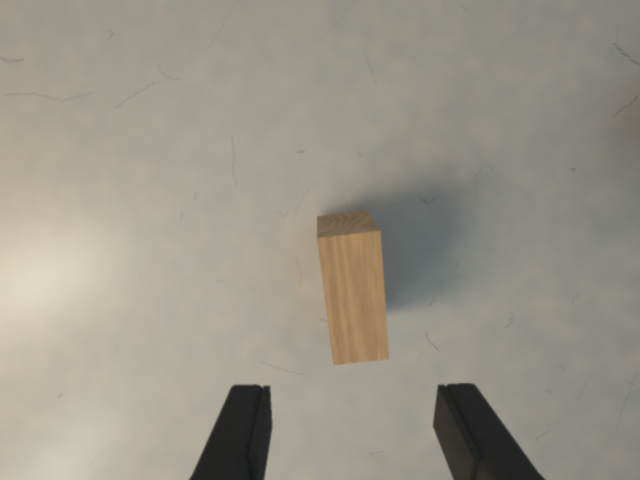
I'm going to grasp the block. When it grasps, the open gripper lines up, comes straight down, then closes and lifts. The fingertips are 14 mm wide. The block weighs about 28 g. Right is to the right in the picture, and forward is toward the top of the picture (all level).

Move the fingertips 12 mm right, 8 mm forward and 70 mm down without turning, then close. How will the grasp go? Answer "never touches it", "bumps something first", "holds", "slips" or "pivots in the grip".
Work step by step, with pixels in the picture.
Open fingertips: (316, 276) and (412, 275)
Their height above the table: 10 mm
Way in: clear.
The fingers overlap it by 25 mm from their tips.
Width at the pads: 23 mm
Once gripped, the pads press on it head-on.
Weight: about 28 g
Center of mass: (351, 283), 1 mm horizontally from the middle of where it's gripped
The pads can hold that.
Answer: holds

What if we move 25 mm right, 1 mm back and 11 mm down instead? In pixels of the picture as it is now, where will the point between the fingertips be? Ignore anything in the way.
(430, 381)

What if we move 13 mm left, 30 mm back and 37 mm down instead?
(310, 394)
